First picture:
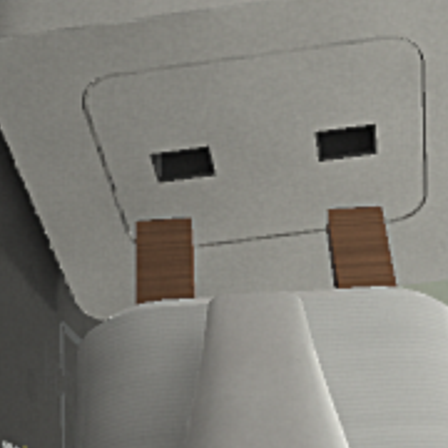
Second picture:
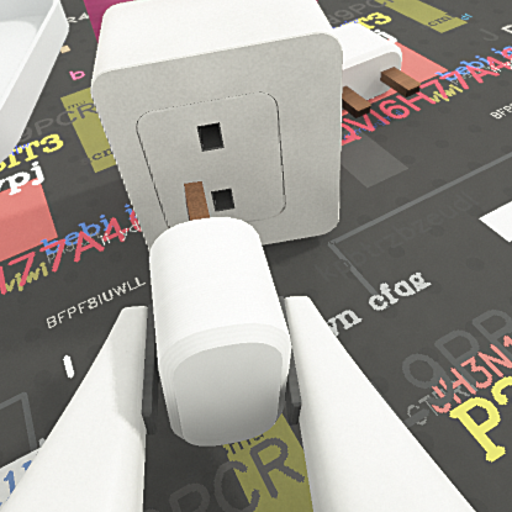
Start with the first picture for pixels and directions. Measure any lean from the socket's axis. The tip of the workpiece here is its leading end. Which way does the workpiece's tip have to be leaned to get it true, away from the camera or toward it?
Away
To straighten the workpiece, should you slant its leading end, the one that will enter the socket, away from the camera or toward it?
away
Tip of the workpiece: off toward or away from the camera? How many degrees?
Toward, 4°
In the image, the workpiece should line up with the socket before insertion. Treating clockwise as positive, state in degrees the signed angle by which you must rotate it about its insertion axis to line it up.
-7°
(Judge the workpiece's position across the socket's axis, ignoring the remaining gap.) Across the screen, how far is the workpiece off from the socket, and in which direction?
1.3 mm to the left
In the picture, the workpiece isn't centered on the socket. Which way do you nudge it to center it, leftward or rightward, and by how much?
Rightward, 1.3 mm
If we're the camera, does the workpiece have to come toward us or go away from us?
away from us
